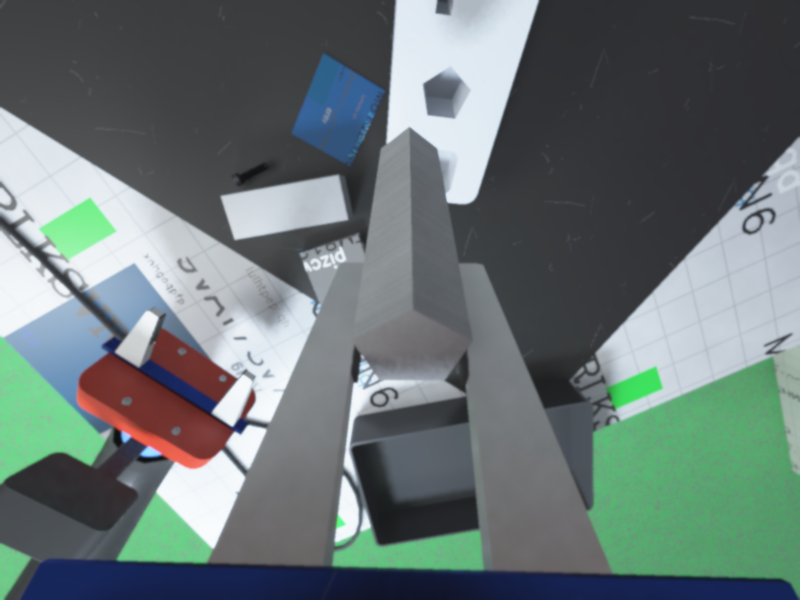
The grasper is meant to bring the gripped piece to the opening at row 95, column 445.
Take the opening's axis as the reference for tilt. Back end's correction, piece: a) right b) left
b

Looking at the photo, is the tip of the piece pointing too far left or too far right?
It's pointing too far left.

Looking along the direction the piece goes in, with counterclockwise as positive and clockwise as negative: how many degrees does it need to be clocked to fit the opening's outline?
-7°

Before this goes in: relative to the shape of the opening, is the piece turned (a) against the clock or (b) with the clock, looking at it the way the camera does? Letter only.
a

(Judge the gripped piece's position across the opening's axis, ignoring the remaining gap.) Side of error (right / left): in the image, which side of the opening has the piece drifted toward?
Left

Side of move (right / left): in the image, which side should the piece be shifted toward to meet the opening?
Right

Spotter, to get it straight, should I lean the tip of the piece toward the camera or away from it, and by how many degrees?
Toward the camera, 7°

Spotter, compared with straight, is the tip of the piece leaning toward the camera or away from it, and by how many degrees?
Away from the camera, 7°

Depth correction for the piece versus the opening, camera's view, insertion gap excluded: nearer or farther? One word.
farther

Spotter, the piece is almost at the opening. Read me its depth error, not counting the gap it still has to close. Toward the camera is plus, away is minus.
+4.4 mm
